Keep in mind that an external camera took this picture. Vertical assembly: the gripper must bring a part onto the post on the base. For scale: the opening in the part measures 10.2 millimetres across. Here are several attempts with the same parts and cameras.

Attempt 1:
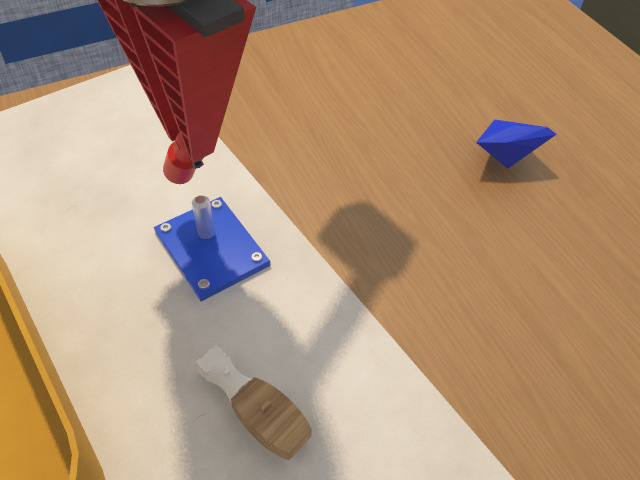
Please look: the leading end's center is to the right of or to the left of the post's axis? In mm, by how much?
8.4 mm left
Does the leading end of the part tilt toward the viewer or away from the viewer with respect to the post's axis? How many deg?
25° away
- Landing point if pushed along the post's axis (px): [179, 175]

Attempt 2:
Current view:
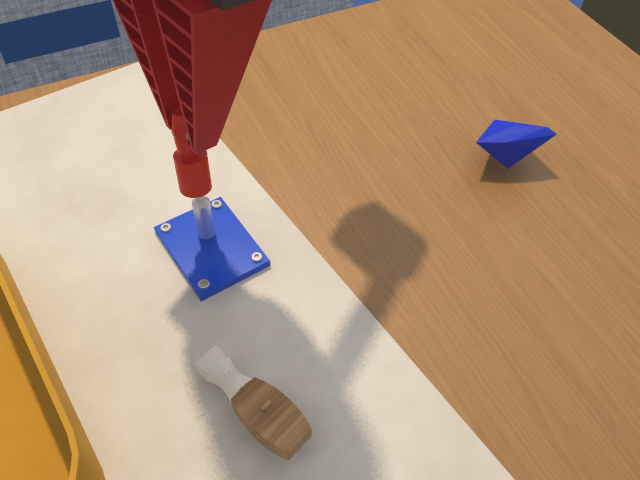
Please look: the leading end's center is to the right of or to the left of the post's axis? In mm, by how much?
1.2 mm left
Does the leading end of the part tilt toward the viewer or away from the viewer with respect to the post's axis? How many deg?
8° toward
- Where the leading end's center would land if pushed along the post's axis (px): [198, 200]

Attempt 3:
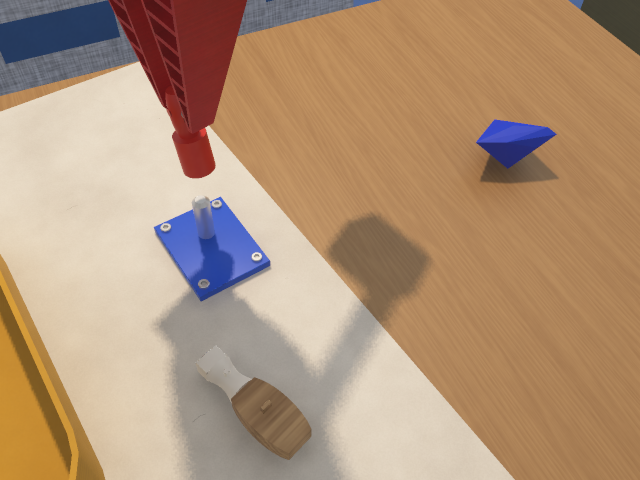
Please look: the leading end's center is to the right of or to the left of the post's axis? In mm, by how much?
2.5 mm right
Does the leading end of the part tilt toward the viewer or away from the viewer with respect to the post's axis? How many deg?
8° toward
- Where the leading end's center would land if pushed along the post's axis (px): [204, 197]

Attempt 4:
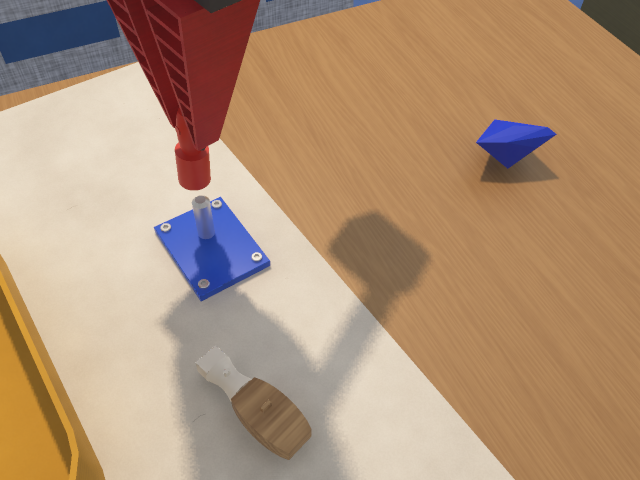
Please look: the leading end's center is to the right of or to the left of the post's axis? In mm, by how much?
1.0 mm left
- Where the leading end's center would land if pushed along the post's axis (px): [197, 194]

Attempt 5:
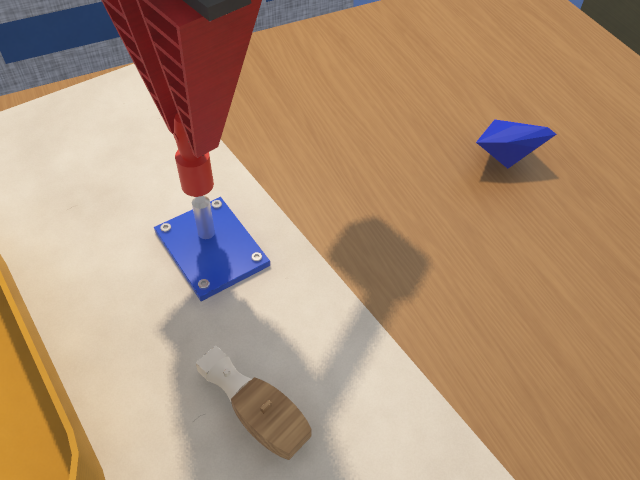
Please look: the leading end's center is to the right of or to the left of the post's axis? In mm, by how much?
0.0 mm
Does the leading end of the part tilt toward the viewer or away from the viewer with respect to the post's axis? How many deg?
0°
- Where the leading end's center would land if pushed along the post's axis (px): [200, 199]

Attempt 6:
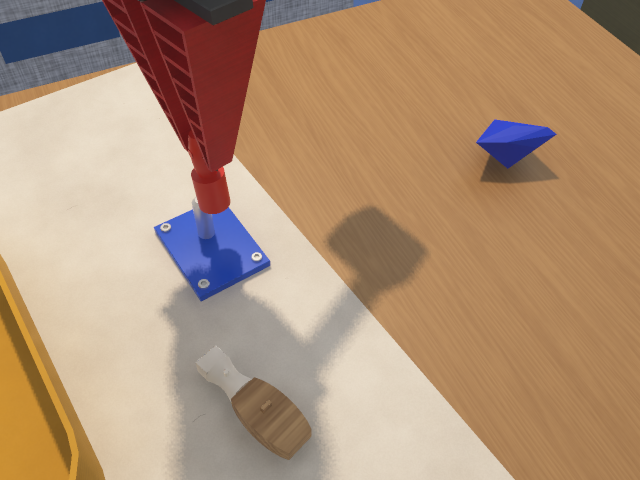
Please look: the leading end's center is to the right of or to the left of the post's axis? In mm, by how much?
7.2 mm right
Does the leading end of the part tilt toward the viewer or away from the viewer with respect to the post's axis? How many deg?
5° toward
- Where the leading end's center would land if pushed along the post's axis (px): [215, 206]

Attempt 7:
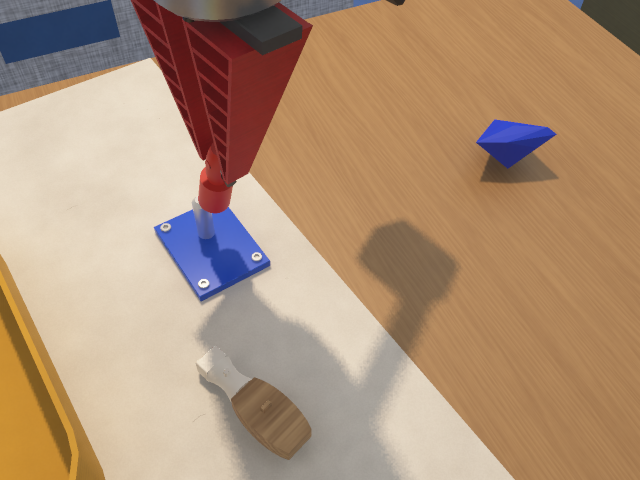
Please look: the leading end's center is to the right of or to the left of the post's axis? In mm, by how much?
7.2 mm right
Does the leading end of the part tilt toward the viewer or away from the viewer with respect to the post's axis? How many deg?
12° away
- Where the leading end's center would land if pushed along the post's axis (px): [214, 204]

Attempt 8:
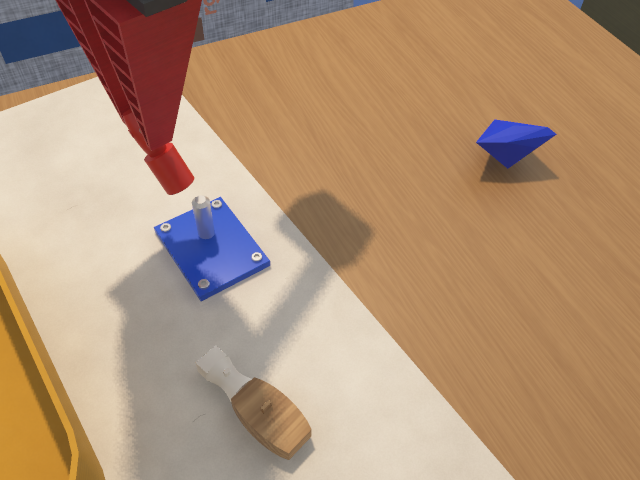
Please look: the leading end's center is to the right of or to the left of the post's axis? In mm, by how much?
8.7 mm left
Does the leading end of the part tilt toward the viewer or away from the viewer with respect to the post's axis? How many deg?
24° toward
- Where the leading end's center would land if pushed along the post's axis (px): [182, 195]
